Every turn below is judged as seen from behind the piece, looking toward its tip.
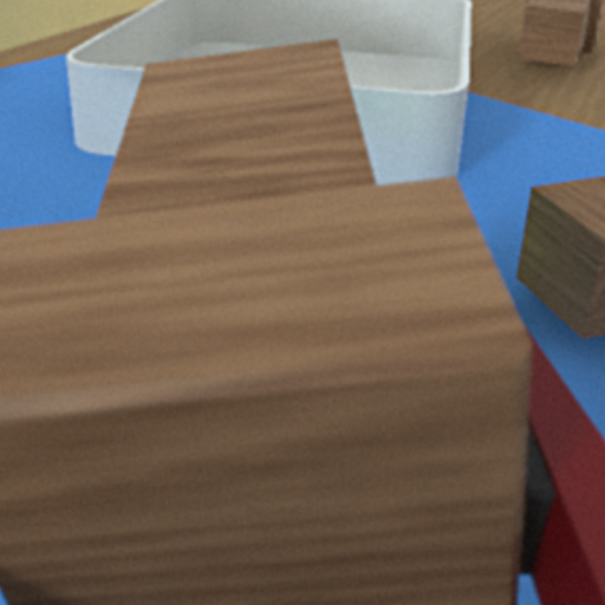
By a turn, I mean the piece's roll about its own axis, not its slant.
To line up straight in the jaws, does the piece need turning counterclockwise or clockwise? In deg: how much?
7.9° clockwise

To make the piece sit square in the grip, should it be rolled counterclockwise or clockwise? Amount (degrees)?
7.9° clockwise
